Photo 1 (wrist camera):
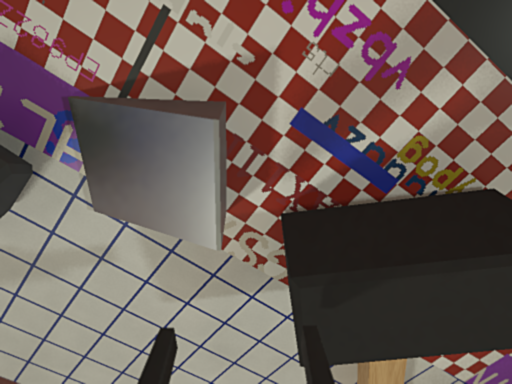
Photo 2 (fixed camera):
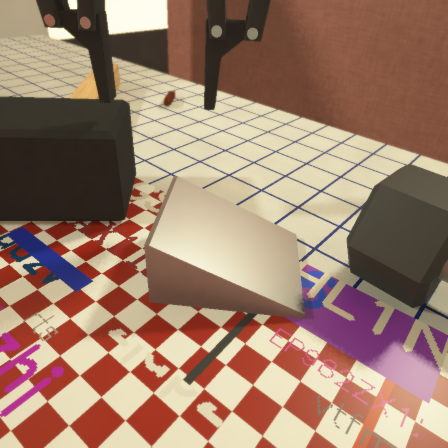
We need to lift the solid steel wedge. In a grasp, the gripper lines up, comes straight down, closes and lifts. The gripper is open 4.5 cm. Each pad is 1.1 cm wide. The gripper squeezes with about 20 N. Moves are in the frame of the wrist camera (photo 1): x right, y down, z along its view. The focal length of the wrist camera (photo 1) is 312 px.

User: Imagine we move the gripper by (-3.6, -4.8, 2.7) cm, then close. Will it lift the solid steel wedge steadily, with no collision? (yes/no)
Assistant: no

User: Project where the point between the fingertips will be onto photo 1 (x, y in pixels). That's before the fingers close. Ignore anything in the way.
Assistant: (161, 200)
